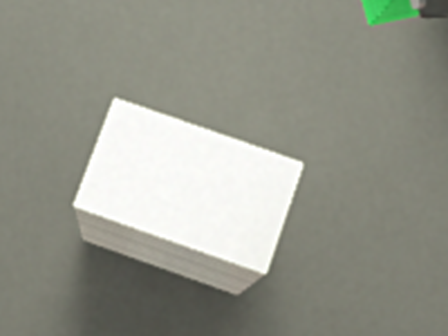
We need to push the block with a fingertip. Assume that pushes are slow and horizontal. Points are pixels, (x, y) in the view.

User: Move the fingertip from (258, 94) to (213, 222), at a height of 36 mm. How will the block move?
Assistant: It slides, and turns clockwise by about 50° (seen from above).
